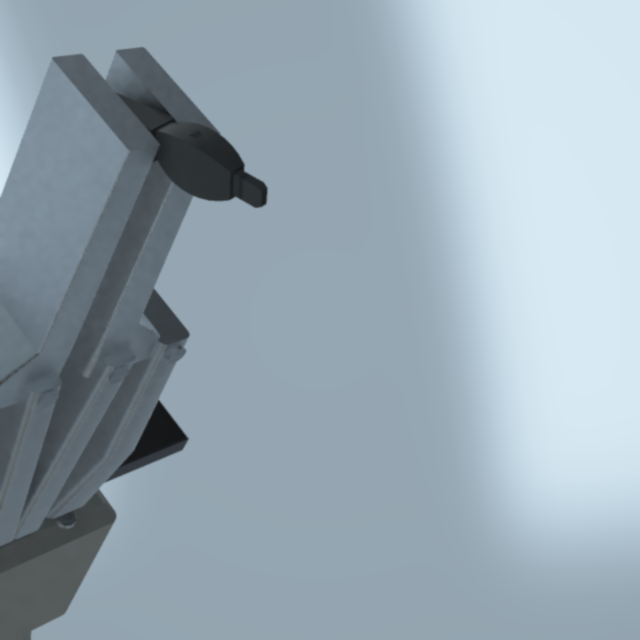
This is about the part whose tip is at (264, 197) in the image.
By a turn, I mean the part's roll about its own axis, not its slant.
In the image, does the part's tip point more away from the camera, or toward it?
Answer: Toward
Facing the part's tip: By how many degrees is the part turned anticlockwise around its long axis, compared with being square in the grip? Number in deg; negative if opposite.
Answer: 12
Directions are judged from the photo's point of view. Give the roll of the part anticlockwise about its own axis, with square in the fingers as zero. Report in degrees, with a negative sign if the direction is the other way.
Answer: 12
